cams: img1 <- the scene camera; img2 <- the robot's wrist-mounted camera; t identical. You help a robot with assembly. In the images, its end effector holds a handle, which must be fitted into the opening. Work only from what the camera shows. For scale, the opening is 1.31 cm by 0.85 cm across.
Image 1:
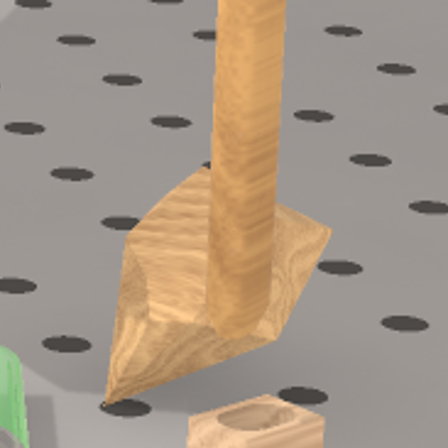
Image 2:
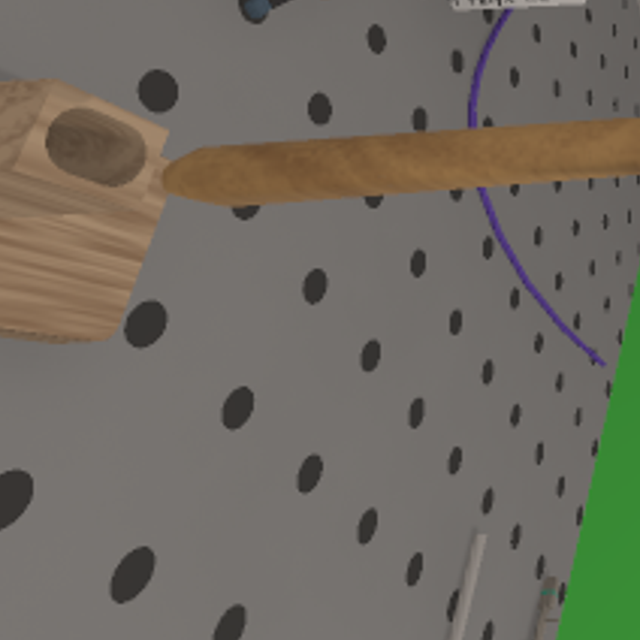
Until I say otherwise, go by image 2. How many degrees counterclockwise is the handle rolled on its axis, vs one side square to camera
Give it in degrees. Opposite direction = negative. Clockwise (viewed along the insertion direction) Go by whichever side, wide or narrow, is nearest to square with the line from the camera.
-14

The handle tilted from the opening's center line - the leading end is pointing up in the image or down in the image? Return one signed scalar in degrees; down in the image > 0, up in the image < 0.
1

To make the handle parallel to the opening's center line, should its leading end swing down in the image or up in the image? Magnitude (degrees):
Up, 1°

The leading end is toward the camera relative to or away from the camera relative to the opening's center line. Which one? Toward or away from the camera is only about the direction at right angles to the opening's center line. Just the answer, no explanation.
Toward

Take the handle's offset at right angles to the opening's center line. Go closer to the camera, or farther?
Farther.

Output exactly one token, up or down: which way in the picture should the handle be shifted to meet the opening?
up

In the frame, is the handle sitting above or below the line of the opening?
Below

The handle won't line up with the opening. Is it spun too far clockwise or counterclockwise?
It's spun 9° too far counterclockwise.

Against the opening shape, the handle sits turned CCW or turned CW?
CCW

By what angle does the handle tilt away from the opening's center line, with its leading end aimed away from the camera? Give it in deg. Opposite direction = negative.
-6

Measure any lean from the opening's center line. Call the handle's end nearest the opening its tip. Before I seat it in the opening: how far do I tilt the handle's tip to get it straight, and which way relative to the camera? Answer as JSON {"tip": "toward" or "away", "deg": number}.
{"tip": "away", "deg": 6}
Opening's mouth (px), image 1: (257, 417)
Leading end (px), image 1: (236, 330)
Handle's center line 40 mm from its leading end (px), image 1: (248, 71)
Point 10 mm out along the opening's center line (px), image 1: (261, 352)
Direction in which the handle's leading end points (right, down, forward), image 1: [-0.03, 0.88, 0.48]
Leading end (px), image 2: (183, 180)
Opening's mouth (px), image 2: (99, 147)
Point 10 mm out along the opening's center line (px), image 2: (179, 143)
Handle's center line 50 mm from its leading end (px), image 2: (594, 149)
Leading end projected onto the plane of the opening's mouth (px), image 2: (85, 186)
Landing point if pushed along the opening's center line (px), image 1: (231, 407)
